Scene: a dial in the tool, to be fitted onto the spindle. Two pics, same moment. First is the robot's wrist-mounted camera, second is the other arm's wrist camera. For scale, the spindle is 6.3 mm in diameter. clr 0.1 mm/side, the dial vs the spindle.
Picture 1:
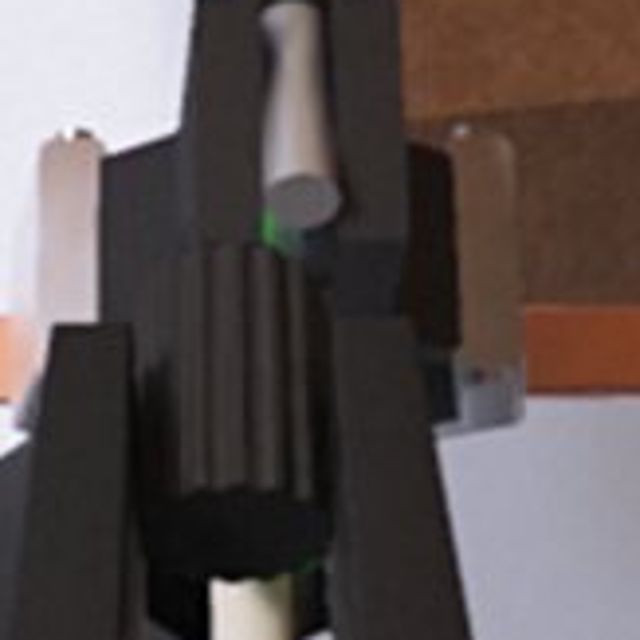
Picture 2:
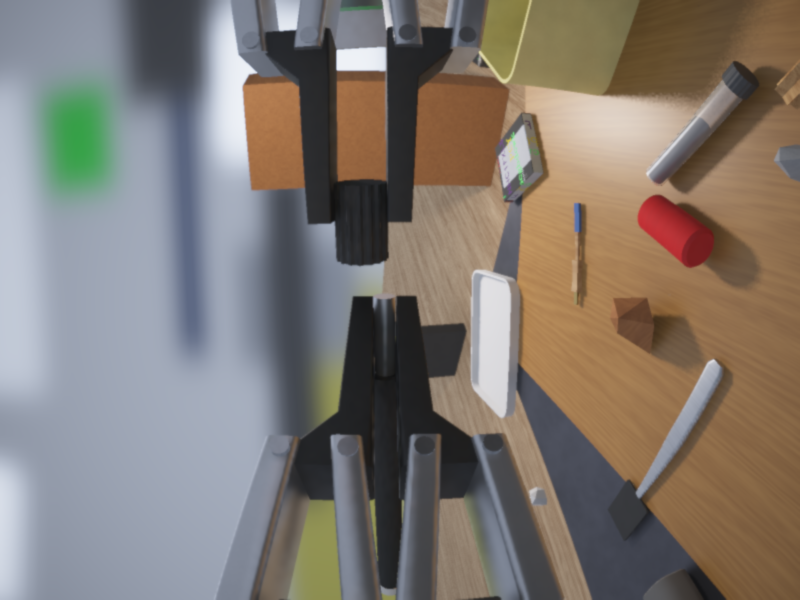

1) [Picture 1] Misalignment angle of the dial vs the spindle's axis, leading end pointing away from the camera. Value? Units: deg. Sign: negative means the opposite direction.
-7
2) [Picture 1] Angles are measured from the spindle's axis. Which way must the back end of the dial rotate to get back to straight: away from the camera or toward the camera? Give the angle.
Toward the camera, 7°
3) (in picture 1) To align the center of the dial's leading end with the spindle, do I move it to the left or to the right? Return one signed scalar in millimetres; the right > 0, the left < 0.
6.1
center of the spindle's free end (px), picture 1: (301,201)
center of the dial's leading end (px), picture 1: (232,300)
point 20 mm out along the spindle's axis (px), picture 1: (312,376)
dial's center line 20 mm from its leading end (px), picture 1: (235,514)
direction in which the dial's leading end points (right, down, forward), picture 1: [-0.04, -0.82, 0.58]
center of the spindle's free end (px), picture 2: (384,296)
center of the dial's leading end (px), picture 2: (362,258)
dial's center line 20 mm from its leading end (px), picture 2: (360,189)
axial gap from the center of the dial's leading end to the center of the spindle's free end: 11.4 mm
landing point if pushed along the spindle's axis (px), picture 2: (363,296)
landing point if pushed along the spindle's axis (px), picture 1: (230,203)
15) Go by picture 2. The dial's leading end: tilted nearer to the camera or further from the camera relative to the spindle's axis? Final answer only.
further
